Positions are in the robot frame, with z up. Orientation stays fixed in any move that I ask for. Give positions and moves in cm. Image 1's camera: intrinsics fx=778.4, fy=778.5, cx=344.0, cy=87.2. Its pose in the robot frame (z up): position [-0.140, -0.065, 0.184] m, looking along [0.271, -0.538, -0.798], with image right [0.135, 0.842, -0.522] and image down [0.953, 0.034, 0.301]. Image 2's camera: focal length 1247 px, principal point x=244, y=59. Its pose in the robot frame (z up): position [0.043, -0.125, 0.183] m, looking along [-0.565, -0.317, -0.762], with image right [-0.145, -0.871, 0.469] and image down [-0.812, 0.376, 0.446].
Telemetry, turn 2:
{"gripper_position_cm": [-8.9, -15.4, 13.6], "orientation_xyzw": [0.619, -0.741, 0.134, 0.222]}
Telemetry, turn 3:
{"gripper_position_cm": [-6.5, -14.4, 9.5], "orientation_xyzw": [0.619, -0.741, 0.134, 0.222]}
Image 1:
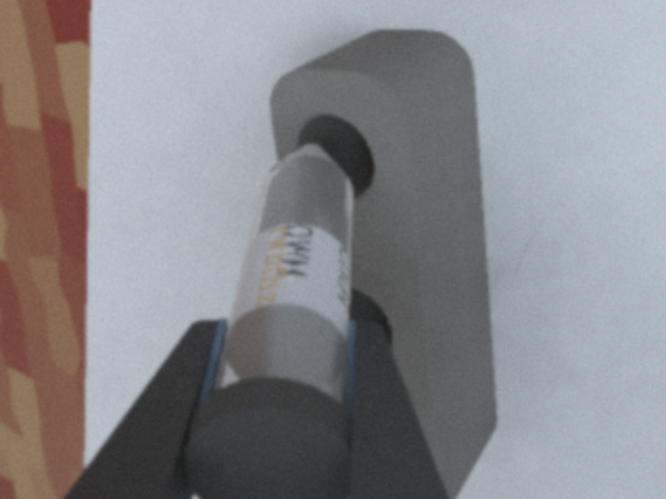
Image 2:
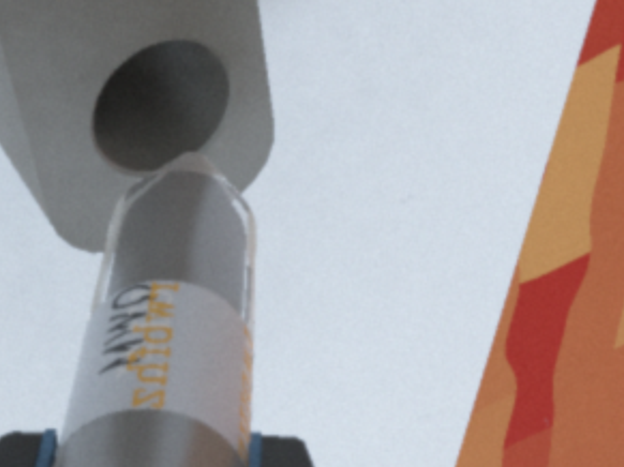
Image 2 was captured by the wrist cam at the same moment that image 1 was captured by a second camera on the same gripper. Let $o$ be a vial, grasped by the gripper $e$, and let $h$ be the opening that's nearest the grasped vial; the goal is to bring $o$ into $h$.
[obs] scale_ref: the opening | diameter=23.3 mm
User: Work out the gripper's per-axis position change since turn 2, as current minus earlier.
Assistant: [2.4, 1.0, -4.1]

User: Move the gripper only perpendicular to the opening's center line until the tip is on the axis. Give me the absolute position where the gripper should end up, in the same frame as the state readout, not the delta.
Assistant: [-6.0, -14.5, 9.5]
